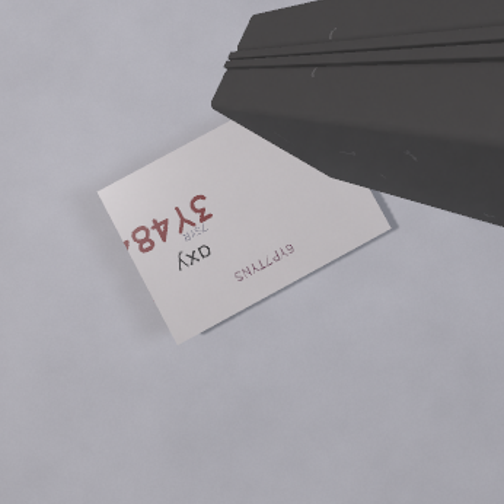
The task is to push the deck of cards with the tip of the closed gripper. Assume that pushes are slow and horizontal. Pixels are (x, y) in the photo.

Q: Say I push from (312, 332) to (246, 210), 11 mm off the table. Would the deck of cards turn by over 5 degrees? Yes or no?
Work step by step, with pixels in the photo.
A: In the photo, it goes mostly up.
The center of mass is at (243, 209).
The push's line passes through the center of mass.
Pushing up, through the center of mass, slides it with almost no turn.
Answer: No
